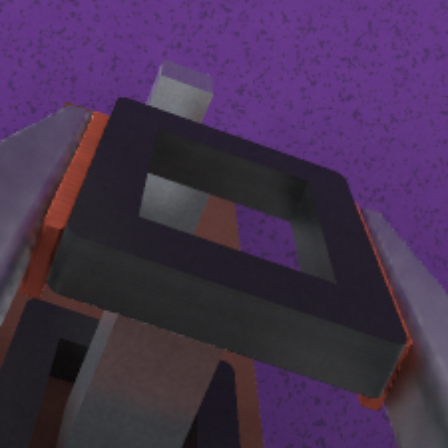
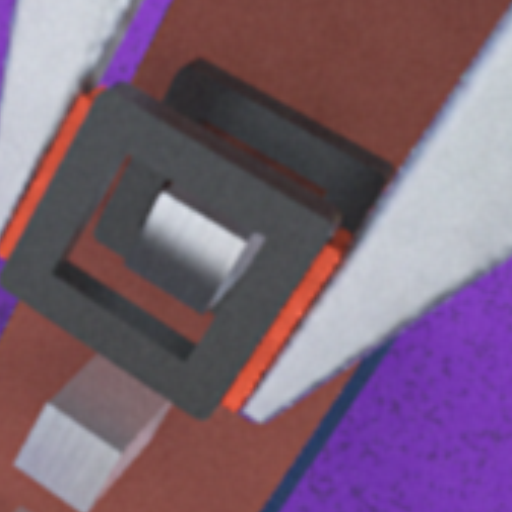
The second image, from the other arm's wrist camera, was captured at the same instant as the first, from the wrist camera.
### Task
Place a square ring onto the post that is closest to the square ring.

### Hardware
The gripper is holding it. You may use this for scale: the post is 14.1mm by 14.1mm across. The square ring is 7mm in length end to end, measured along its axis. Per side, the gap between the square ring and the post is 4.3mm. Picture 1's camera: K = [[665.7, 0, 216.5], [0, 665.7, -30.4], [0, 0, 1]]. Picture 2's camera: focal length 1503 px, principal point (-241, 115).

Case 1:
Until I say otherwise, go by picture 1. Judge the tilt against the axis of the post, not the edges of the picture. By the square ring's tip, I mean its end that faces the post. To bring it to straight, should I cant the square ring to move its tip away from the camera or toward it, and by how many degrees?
Tip toward the camera, 2°
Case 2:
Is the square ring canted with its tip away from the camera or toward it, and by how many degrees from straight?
Tip away from the camera, 2°
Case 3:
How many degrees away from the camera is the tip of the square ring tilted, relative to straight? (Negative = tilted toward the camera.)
2°
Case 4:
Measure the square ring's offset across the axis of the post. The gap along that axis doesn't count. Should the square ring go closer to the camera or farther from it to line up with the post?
Farther
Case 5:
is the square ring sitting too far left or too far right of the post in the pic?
too far right
